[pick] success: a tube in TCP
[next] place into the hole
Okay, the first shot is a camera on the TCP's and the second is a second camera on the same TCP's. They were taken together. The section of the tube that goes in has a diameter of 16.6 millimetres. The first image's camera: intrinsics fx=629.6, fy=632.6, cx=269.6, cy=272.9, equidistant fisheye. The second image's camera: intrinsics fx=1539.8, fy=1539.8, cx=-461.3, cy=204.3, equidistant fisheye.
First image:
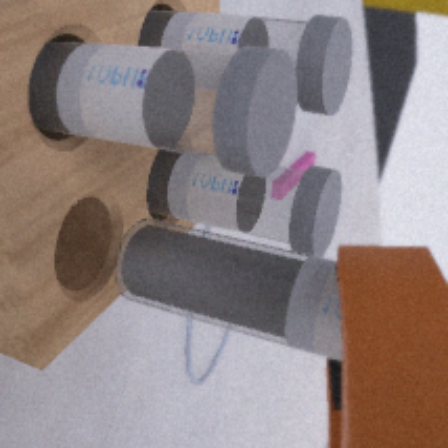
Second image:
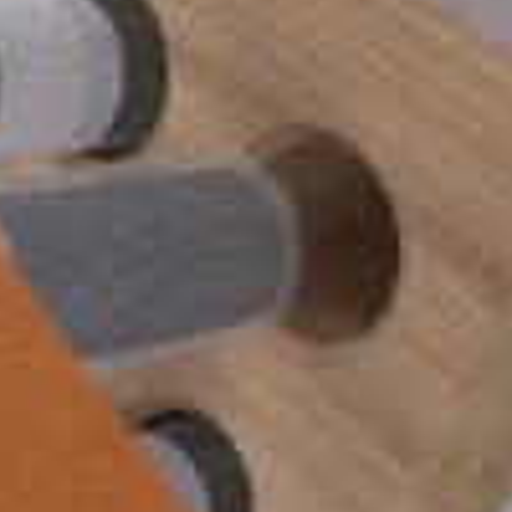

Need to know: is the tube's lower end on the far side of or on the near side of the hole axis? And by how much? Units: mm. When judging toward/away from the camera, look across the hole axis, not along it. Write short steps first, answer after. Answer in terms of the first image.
The first image: leading end at x=136, y=258, hole at x=91, y=246
The second image: leading end at x=235, y=244, hole at x=305, y=247
Let g be the gap along the axis, d the offset away from the first image's camera, and s the offset downward in the first image
s ≈ 0.1 mm
In the first image it looks 9.3 mm out along the axis: 0.82 g + 0.57 d = 9.3
In the second image it looks -1.4 mm across the axis (down is positive): -0.99 d - 0.16 s = -1.4
Solving: g = 10.4 mm, d = 1.4 mm
Answer: far side, 1.4 mm
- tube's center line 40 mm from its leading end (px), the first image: x=329, y=308
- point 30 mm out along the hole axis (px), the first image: x=222, y=280
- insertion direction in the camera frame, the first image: [-0.92, -0.23, 0.31]
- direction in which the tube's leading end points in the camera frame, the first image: [-0.92, -0.23, 0.31]
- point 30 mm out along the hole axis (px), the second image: x=91, y=288
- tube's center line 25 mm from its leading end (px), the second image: x=39, y=279
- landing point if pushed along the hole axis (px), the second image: x=301, y=232
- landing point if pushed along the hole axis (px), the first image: x=94, y=247
